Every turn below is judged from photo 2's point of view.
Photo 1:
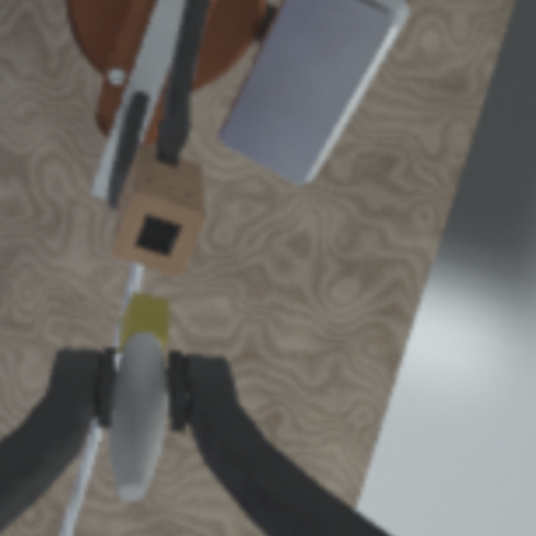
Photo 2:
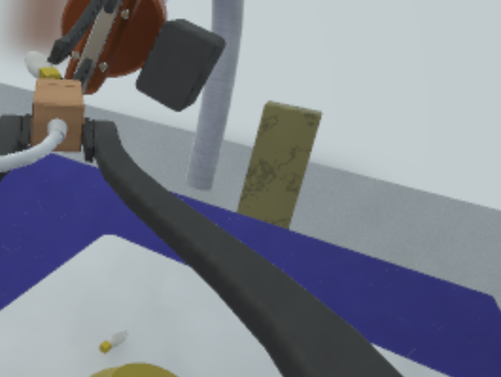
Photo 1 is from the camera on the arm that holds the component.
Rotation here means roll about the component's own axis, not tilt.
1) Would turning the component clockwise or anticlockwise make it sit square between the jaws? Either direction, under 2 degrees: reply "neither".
clockwise
